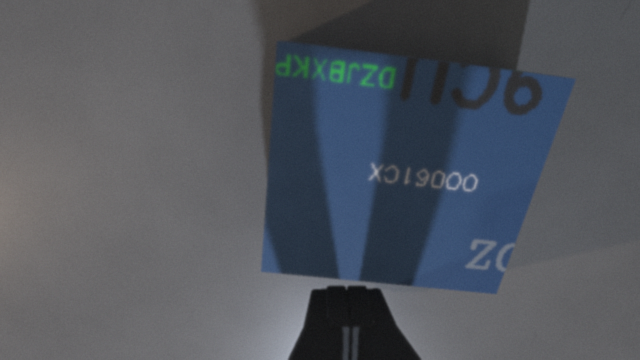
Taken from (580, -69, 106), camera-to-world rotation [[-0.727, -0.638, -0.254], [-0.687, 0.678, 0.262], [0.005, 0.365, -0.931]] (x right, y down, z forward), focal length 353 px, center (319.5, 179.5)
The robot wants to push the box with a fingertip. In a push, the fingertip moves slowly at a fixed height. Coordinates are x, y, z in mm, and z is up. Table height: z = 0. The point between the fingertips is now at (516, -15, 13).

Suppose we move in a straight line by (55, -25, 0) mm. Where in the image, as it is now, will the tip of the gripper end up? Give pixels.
(268, 148)

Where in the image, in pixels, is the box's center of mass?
(392, 168)

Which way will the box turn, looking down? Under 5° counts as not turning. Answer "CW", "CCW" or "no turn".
CW

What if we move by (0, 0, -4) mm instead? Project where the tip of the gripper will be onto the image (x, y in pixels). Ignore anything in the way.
(344, 303)

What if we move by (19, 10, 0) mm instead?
(281, 297)
